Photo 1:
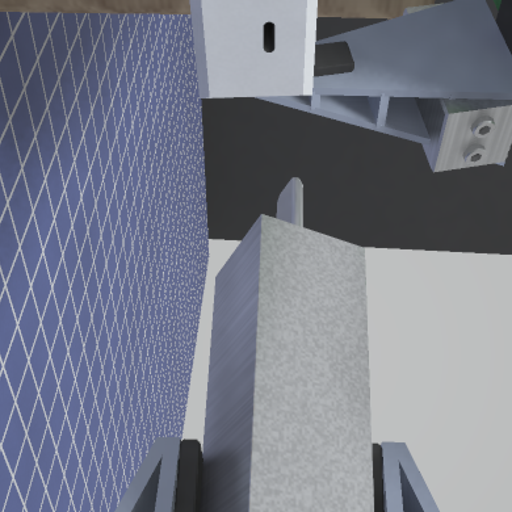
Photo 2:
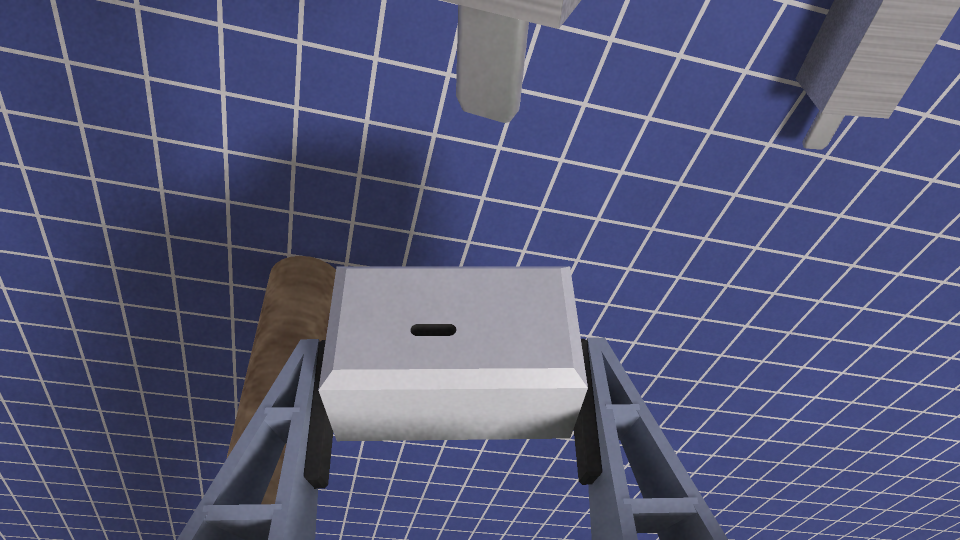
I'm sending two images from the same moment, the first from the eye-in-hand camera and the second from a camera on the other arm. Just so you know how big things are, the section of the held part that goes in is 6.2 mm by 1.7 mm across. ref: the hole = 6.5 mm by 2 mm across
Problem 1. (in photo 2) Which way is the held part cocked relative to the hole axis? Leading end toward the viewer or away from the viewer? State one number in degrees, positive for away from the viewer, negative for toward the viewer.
-4.8

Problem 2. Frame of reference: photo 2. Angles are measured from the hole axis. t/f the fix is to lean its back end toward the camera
true

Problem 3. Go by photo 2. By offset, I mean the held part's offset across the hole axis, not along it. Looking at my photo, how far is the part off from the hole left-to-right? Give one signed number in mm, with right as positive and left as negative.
+6 mm

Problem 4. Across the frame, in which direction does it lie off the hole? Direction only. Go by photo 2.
right

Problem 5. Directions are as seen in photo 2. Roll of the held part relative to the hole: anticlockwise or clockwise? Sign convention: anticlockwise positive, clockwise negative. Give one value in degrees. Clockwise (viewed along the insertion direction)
-25.3

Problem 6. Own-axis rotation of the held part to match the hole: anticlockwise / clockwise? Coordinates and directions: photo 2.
anticlockwise

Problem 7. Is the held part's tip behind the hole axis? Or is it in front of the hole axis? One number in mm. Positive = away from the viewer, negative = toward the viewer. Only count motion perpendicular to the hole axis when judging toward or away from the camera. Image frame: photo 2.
-1

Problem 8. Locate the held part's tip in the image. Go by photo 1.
[289, 188]

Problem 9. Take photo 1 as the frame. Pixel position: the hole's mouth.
[269, 37]

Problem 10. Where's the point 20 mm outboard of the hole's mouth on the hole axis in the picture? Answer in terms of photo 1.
[276, 123]

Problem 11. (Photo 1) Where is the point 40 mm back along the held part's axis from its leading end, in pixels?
[284, 443]

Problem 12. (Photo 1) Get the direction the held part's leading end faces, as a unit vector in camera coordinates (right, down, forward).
[0.01, -0.87, 0.50]

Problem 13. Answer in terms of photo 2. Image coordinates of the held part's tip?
[486, 113]

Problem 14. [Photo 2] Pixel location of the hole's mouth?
[433, 329]

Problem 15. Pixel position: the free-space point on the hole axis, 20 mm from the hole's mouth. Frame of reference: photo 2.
[428, 236]

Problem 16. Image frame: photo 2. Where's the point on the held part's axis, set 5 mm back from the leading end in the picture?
[489, 64]

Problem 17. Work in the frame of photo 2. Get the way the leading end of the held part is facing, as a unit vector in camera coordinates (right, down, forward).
[-0.05, 0.68, 0.73]

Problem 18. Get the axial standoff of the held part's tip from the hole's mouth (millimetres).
38 mm

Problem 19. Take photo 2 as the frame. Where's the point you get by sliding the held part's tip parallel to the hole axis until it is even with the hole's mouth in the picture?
[475, 334]

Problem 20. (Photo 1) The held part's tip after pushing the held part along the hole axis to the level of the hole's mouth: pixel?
[274, 8]

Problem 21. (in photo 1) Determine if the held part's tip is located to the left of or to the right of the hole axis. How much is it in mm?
right, 1 mm
